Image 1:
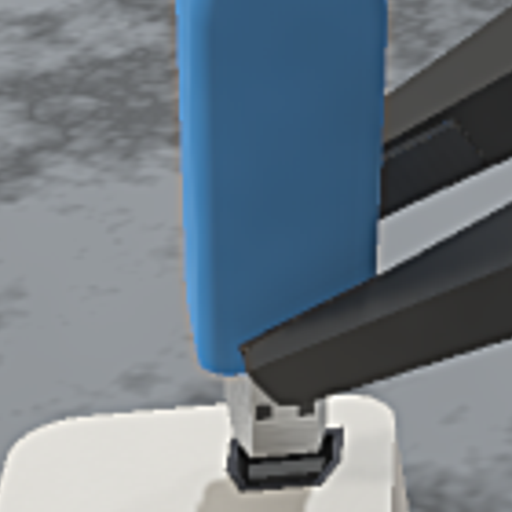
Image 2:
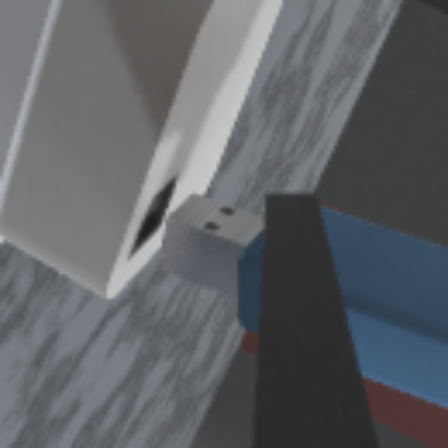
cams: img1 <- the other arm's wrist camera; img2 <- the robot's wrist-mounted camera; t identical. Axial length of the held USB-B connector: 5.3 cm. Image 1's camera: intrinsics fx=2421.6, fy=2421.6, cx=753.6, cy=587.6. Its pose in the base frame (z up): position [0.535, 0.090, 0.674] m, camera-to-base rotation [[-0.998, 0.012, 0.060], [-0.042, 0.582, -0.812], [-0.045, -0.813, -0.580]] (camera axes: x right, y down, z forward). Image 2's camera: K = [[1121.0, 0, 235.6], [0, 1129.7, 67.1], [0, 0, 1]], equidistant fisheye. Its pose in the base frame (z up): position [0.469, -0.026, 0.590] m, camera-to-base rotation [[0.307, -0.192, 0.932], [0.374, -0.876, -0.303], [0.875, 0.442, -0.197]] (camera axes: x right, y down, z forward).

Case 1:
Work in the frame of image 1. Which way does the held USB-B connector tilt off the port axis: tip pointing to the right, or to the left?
left

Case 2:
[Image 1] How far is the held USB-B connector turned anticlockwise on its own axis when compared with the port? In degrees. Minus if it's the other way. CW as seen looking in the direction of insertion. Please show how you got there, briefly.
Across its tip, its midline runs from (231, 429) to (325, 421)
Matched to the port, that would run from (231, 423) to (325, 427)
So it's rolled about 11° anticlockwise
Answer: 11

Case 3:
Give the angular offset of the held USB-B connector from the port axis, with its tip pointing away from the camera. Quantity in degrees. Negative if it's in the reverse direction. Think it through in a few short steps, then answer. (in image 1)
If it were straight, the held USB-B connector would be seen about 60° from end-on
It's seen about 43° from end-on
Its tail end leans 60 - 43 = 17° nearer to the camera, so its tip points further from the camera
Answer: 17
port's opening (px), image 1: (284, 460)
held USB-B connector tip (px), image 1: (278, 425)
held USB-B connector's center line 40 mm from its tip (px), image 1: (280, 51)
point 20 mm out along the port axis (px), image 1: (246, 254)
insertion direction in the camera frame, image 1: [0.04, 0.81, 0.58]
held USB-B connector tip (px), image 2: (180, 228)
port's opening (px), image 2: (155, 214)
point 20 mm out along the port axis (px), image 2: (300, 292)
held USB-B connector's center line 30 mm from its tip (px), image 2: (407, 312)
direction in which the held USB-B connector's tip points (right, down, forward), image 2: [-0.86, -0.25, 0.45]
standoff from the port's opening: 3.5 mm
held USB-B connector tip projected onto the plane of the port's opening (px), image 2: (154, 214)
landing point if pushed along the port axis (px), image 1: (285, 460)

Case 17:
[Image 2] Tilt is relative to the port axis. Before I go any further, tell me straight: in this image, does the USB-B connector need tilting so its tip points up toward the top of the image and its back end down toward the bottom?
Yes
